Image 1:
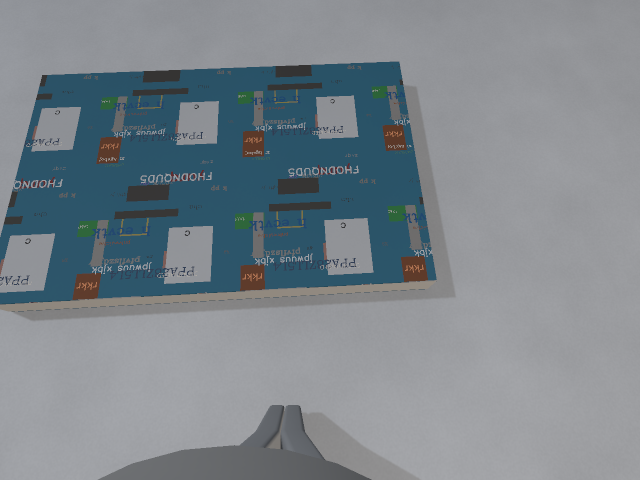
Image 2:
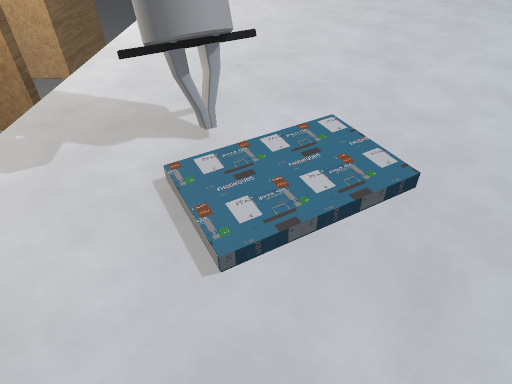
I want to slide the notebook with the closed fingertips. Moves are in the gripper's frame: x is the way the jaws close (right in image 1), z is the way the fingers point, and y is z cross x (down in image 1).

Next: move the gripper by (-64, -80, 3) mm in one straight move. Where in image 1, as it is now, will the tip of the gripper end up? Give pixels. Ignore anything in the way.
(87, 183)

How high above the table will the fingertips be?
31 mm

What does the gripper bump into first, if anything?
Nothing

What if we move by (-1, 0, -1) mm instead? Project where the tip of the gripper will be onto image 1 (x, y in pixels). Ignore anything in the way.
(280, 439)
